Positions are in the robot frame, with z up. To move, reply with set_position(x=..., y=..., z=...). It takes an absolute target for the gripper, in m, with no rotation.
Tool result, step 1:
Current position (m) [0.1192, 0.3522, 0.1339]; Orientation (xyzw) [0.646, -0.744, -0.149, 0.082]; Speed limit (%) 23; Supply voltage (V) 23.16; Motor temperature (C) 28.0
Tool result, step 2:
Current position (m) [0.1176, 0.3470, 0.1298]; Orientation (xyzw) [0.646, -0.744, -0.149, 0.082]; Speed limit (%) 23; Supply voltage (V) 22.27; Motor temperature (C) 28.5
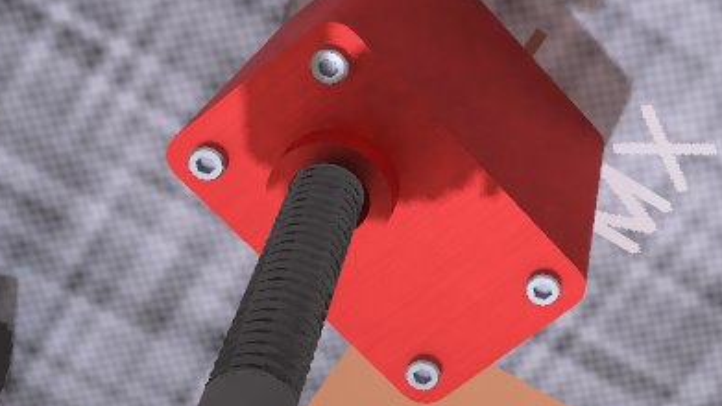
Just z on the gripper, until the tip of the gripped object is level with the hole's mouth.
set_position(x=0.1176, y=0.3470, z=0.1289)

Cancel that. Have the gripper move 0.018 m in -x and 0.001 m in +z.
set_position(x=0.0996, y=0.3470, z=0.1308)

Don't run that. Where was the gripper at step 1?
[0.1192, 0.3522, 0.1339]
